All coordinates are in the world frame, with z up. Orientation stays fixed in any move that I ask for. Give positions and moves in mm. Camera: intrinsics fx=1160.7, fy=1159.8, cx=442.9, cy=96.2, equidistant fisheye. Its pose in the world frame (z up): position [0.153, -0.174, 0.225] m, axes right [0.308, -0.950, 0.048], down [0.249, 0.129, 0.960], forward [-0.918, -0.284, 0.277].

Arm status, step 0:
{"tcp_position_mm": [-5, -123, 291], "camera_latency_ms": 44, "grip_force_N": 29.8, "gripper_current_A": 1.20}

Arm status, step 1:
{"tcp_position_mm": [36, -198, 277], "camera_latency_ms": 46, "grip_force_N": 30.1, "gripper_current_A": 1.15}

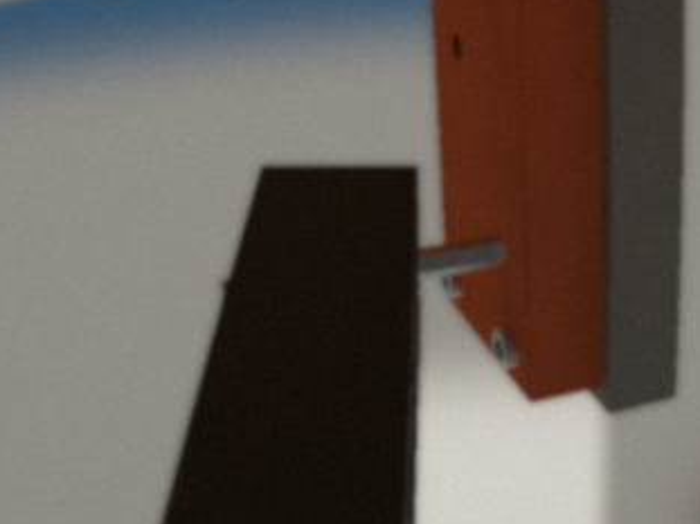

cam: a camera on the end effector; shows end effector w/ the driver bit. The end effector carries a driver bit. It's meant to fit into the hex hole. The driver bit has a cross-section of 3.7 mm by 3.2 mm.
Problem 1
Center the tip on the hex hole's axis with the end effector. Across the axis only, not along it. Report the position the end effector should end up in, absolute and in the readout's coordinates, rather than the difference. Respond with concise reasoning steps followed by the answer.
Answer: Now at [36, -198, 277]
Move by [-21, 0, -19]
x: 36 - 21 = 15
y: -198 + 0 = -198
z: 277 - 19 = 258
Answer: [15, -198, 258]
